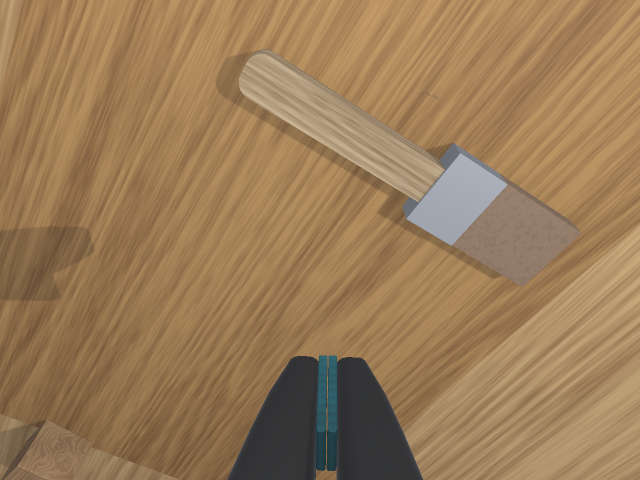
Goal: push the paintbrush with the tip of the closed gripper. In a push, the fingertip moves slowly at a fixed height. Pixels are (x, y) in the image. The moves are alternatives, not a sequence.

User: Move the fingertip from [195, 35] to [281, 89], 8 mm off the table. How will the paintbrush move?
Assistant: It slides along with almost no turn.

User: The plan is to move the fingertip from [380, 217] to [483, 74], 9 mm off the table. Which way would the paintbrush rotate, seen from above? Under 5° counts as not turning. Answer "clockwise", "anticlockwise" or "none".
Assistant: clockwise

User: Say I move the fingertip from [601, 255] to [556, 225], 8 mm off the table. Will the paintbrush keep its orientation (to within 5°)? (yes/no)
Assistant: yes

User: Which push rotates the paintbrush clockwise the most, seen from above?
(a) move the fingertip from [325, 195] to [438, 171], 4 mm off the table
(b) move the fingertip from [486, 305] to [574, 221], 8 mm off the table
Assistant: (a)

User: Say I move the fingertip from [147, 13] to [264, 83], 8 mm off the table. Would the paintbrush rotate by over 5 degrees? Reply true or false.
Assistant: false

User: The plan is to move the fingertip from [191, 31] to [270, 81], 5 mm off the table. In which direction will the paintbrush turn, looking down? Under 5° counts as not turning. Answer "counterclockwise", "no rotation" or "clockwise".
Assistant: no rotation
